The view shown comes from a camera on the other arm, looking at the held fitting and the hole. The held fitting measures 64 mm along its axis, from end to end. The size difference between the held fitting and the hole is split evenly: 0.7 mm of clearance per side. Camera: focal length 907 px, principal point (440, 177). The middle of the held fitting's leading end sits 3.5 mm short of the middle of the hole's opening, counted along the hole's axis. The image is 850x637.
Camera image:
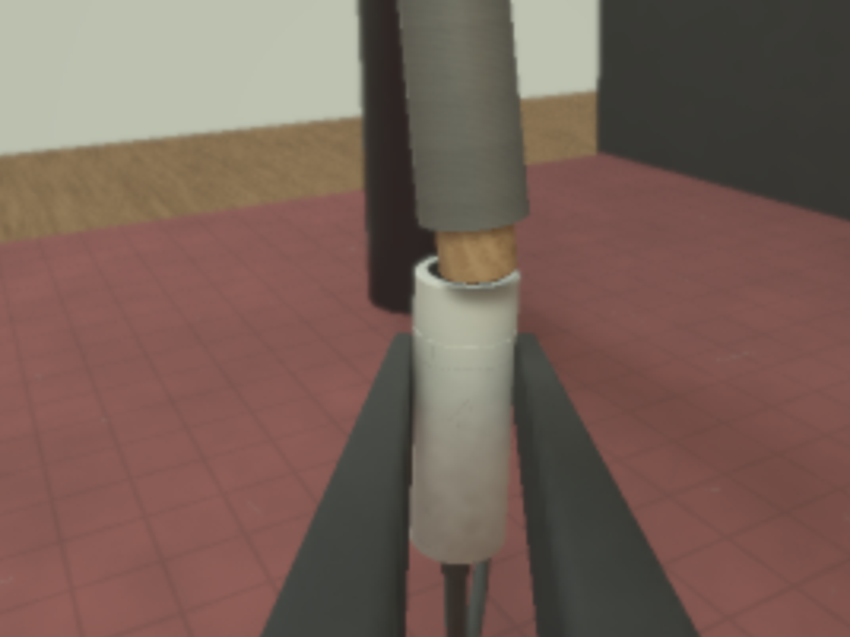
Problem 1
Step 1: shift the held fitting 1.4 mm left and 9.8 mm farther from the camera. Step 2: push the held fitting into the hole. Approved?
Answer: Not yet. Swing the held fitting's back end 7° right and 2° closer to the camera, pivoting on its tip. Then make that move, and push it straight in.
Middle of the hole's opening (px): (467, 269)
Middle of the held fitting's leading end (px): (478, 270)
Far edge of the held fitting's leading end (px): (479, 260)
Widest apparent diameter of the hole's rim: 82 px
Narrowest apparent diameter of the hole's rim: 28 px
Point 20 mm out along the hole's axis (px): (473, 120)
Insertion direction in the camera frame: [-0.03, 0.97, 0.24]
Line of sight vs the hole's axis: 70°
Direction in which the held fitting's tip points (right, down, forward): [0.09, 0.98, 0.20]
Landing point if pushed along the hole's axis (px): (477, 297)
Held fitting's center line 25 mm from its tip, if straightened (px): (487, 63)
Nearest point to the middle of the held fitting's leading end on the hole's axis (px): (468, 244)
